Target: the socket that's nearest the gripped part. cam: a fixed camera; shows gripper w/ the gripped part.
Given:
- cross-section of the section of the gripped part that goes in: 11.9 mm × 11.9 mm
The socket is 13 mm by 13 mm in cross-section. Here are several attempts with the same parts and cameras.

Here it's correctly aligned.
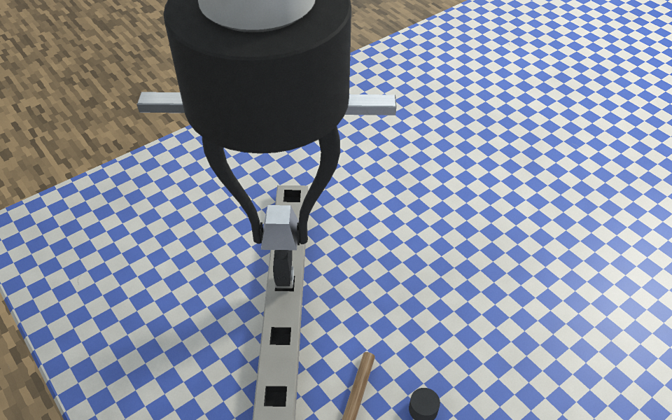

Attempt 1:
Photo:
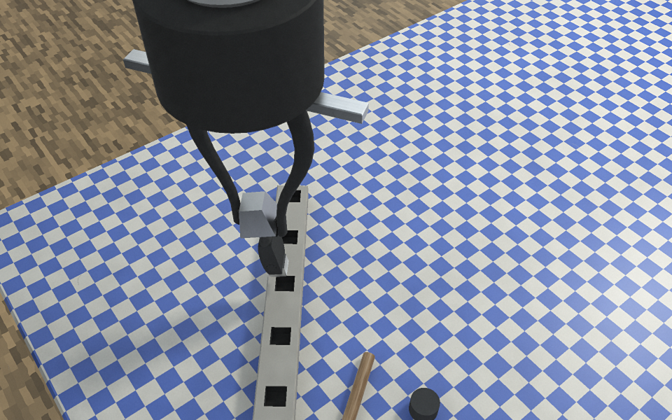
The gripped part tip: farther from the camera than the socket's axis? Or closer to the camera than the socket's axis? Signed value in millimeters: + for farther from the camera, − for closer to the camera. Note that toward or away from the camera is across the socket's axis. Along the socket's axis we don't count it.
2.8
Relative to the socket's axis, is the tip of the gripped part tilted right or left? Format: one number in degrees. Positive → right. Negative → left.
10
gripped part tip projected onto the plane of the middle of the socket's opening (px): (281, 280)

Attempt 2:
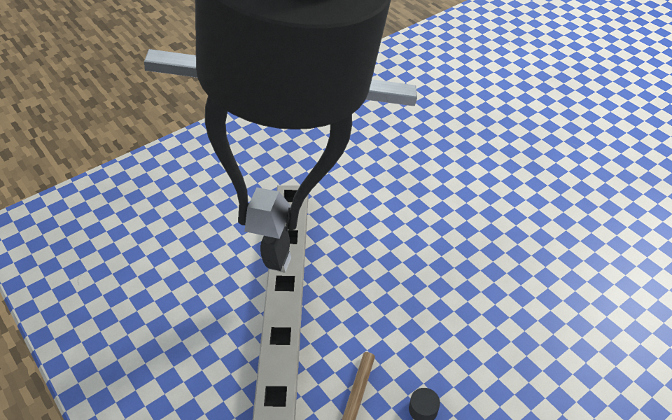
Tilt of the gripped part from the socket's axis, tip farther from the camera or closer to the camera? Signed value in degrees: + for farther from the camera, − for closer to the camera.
4
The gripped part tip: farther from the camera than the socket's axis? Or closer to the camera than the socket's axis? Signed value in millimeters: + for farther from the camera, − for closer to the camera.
0.3
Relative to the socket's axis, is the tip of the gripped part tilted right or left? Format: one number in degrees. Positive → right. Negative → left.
5
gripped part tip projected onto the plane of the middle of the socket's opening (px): (282, 283)

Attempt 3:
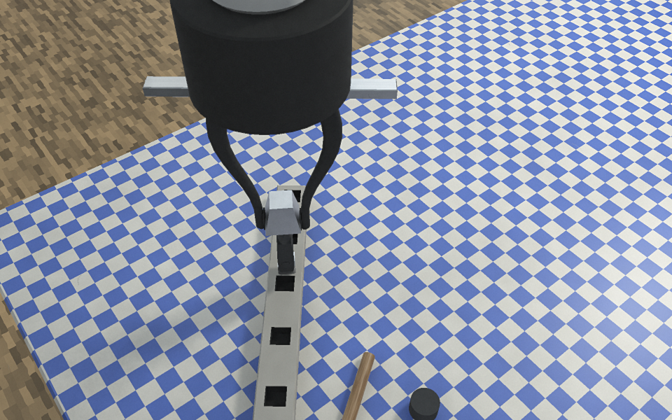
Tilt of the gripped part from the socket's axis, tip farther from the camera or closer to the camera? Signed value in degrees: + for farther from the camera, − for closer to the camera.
0
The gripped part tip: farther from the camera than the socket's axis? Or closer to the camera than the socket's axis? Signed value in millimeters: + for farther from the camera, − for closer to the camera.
10.3
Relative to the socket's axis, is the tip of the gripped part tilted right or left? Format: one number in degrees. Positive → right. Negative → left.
0
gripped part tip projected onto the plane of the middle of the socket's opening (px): (287, 270)

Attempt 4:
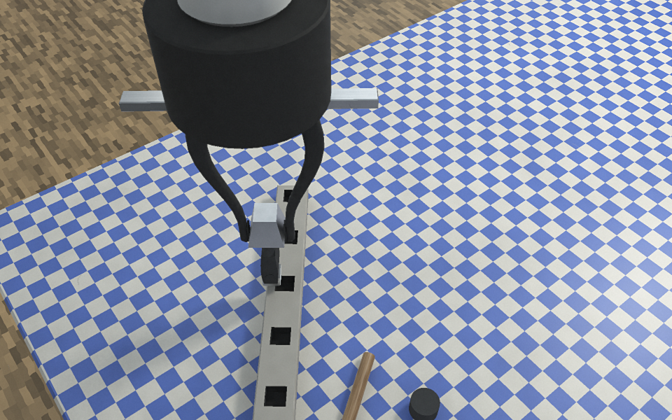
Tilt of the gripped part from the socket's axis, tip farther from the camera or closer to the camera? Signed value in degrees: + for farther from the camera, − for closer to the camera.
1
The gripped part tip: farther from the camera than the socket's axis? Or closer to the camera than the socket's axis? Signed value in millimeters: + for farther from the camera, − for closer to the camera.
2.3
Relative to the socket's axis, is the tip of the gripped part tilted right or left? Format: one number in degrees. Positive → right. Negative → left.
0
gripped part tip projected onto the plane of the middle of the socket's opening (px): (272, 282)

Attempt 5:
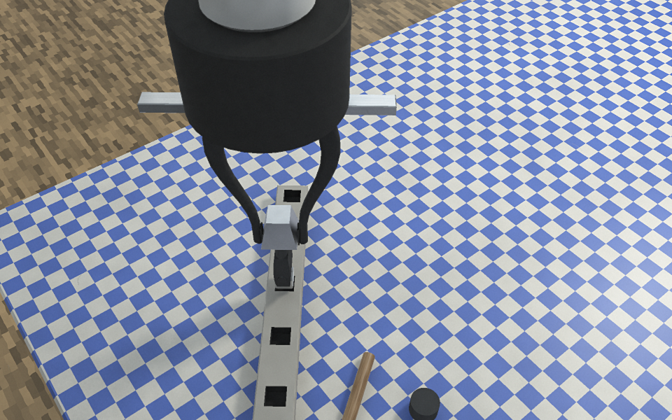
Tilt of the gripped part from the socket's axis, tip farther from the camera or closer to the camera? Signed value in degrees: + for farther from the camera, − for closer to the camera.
0
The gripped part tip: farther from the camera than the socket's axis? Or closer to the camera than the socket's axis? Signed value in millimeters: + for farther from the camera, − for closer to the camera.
-0.2
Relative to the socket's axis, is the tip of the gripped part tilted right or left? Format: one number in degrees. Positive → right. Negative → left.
0
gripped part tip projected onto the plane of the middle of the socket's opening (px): (285, 283)

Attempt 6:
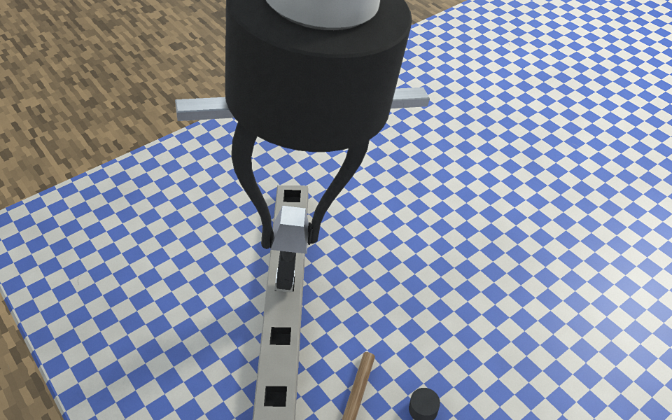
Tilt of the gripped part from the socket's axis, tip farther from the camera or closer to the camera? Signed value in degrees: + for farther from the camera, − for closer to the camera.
0
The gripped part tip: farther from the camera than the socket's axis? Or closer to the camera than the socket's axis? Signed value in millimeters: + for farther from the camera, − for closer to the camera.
-4.2
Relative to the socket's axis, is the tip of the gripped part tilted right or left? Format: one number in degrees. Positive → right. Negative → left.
-8
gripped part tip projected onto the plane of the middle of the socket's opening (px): (284, 288)

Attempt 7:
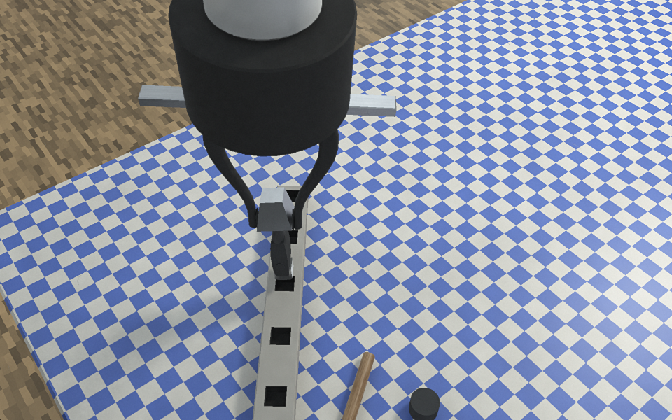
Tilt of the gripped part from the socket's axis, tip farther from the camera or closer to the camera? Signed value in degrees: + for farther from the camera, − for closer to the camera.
-9
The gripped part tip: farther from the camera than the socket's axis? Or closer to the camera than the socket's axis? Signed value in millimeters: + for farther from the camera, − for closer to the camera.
6.1
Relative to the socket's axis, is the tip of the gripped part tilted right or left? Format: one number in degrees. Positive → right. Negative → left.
3
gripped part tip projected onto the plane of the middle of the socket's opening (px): (284, 276)
